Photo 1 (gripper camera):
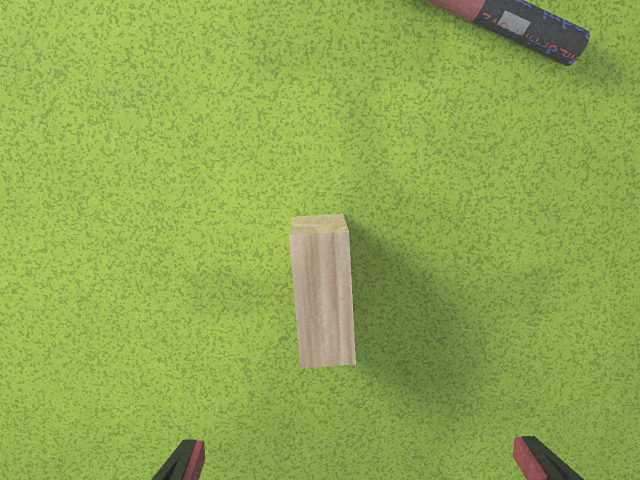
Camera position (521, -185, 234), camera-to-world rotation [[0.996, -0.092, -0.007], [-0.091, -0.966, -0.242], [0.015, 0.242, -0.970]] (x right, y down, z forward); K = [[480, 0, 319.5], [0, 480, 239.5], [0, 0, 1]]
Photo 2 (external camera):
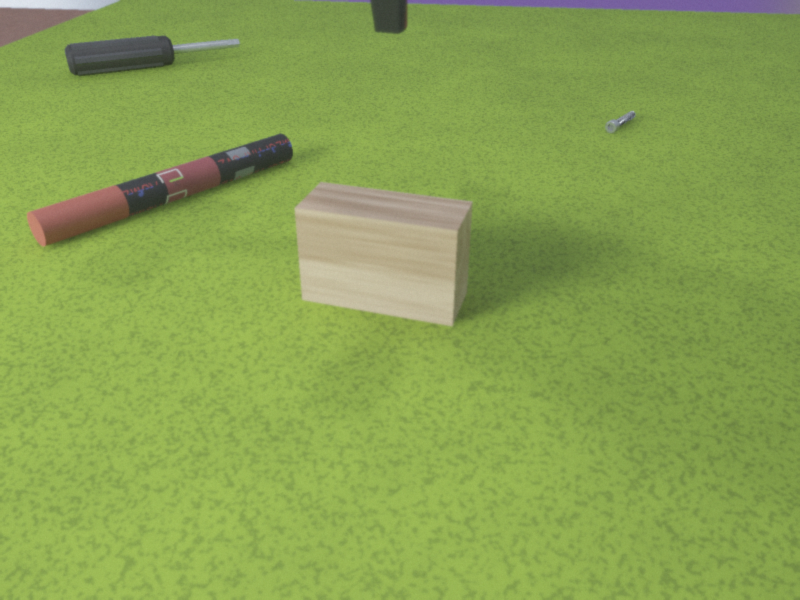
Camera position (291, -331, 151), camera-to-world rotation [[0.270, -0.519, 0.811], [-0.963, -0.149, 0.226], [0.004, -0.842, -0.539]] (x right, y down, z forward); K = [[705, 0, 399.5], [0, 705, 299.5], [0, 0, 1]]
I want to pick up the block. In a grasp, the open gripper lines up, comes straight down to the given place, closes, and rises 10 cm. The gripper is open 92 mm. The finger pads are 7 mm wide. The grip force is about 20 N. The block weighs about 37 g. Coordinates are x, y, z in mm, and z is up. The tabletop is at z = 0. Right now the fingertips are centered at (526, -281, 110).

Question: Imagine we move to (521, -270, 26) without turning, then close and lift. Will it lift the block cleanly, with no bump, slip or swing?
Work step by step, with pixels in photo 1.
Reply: Open fingertips: (228, 307) and (426, 305)
Their height above the table: 26 mm
Way in: clear.
The fingers overlap it by 14 mm from their tips.
Width at the pads: 24 mm
Once gripped, the pads press on it head-on.
Weight: about 37 g
Center of mass: (322, 286), 8 mm horizontally from the middle of where it's gripped
The pads can hold that.
Answer: Yes.
